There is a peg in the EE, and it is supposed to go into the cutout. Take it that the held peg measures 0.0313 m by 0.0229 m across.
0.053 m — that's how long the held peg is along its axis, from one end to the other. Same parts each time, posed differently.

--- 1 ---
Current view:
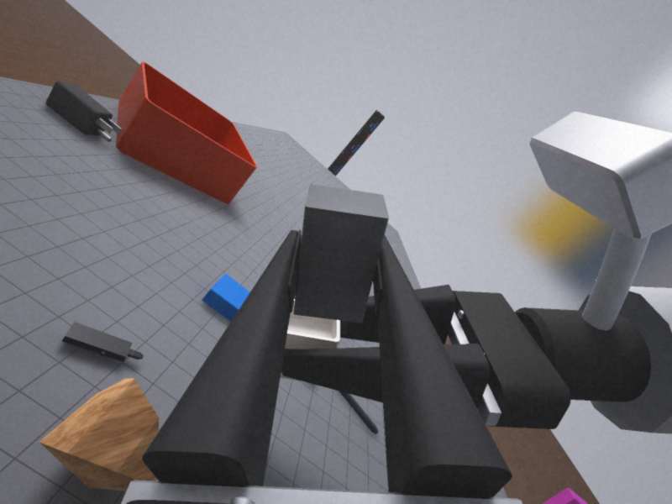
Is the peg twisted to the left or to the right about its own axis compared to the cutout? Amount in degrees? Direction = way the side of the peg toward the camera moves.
0 deg
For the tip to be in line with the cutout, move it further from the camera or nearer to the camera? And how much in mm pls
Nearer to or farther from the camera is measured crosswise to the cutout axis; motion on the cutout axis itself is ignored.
Further, 13.8 mm
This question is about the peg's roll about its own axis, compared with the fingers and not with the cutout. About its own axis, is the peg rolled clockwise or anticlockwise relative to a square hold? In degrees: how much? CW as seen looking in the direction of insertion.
0 deg
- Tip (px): (328, 302)

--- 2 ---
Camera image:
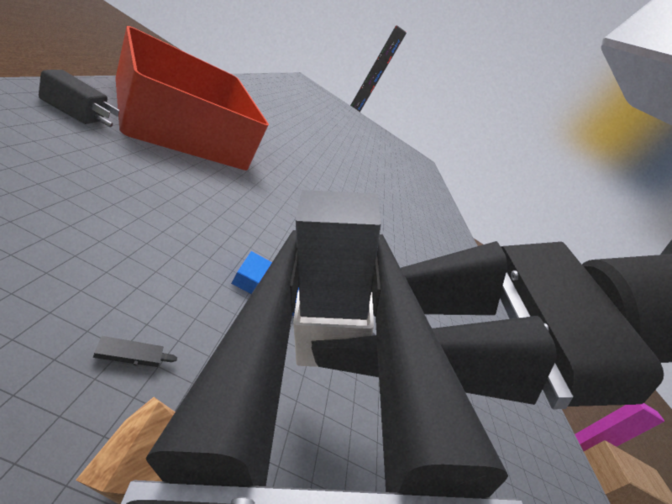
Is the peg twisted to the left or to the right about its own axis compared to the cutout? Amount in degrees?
0 deg
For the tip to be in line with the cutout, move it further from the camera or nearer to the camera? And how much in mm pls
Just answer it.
0.0 mm
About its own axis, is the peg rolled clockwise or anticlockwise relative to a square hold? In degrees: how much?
0 deg
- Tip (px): (334, 300)

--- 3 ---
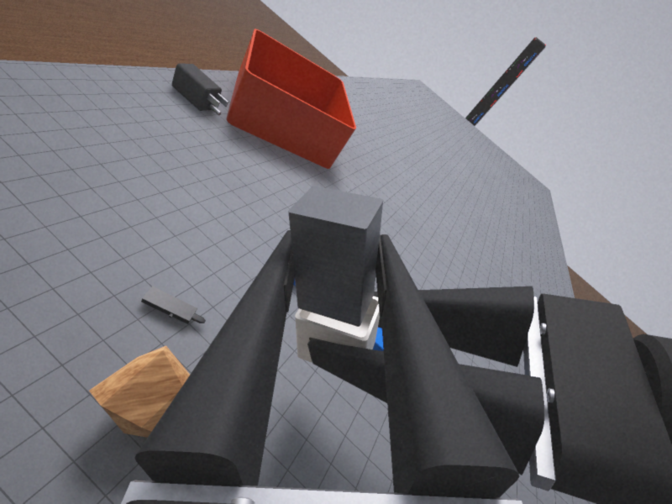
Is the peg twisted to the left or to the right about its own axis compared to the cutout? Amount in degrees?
Left, 1 deg
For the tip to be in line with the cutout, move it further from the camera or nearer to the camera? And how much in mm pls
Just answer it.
Further, 1.8 mm
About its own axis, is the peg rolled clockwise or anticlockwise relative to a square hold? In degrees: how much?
Clockwise, 20 deg
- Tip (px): (336, 300)

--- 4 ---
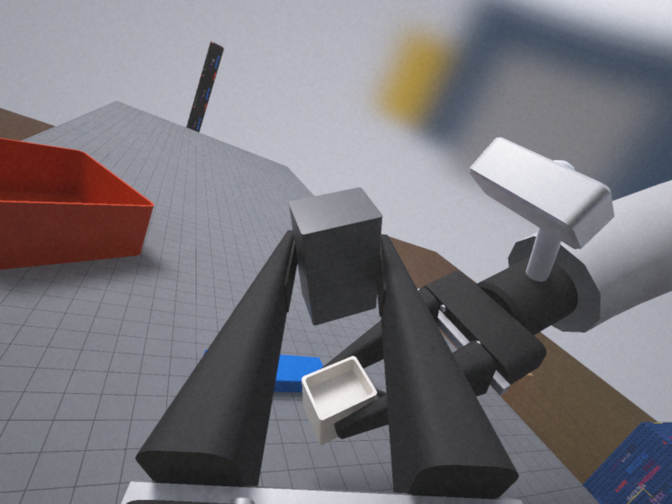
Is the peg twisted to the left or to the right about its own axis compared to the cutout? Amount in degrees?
Left, 8 deg
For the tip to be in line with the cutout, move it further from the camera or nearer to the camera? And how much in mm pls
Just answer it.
Nearer, 6.5 mm
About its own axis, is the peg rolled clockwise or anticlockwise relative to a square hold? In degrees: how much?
Anticlockwise, 20 deg
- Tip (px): (338, 299)

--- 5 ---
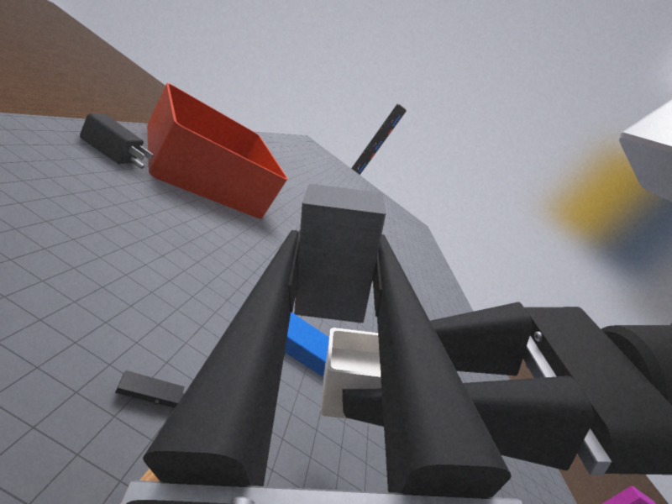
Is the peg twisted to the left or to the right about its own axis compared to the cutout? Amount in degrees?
0 deg
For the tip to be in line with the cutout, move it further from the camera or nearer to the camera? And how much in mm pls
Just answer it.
Nearer, 2.5 mm
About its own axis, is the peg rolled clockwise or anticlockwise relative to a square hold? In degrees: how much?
Clockwise, 1 deg
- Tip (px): (330, 303)
